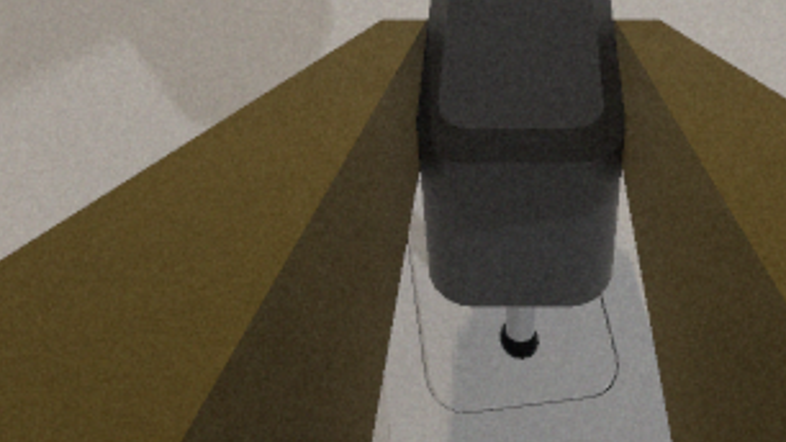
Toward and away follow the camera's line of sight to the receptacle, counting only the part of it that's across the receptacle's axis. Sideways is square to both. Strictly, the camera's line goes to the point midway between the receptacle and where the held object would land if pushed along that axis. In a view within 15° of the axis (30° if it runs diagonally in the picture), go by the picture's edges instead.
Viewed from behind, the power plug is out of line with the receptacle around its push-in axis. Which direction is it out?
Clockwise

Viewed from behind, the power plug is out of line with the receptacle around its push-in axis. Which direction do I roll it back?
Counterclockwise

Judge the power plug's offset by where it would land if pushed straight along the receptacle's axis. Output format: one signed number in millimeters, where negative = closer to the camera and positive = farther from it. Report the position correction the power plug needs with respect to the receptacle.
2

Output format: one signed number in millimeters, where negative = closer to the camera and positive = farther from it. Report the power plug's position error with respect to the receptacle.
-2

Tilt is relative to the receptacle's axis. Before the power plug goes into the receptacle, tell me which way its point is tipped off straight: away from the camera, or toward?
Toward

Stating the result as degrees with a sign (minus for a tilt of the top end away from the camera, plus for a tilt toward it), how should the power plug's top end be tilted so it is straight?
+2°

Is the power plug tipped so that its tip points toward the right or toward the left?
Its tip points toward the right.

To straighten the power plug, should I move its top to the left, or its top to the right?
Top to the right

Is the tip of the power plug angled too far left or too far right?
Too far right
